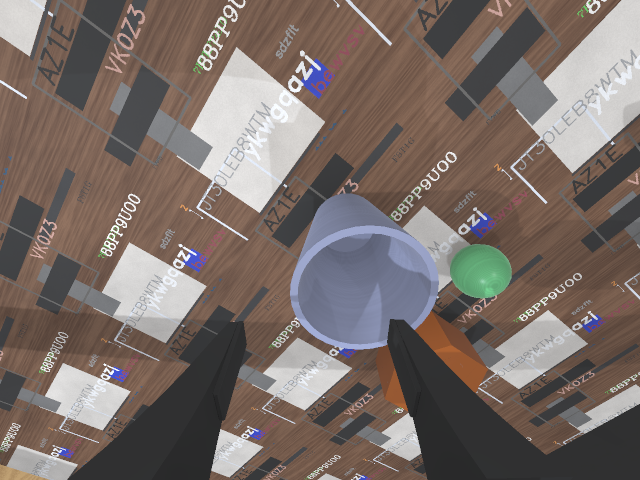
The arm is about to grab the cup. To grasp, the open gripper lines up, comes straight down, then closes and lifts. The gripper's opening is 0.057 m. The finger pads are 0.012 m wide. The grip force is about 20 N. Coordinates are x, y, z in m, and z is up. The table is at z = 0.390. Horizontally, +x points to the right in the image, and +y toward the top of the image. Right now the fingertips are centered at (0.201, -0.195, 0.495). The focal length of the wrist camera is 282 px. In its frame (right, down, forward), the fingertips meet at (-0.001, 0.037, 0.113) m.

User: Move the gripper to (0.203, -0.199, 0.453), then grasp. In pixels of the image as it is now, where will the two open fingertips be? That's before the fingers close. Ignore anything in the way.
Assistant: (267, 282) and (373, 280)

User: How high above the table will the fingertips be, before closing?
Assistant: 0.063 m

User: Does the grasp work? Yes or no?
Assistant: Yes

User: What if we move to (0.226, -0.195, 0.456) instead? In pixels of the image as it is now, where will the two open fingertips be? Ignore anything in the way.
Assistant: (310, 279) and (418, 277)

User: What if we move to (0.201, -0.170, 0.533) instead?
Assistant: (198, 365) and (435, 362)

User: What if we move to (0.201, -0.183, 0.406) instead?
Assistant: (273, 222) and (358, 221)

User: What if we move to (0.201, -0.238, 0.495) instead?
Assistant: (256, 404) and (379, 402)

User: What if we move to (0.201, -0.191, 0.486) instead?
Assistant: (249, 308) and (384, 306)

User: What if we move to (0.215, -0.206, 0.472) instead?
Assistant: (287, 315) and (403, 314)

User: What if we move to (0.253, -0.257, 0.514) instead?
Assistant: (372, 473) and (504, 470)
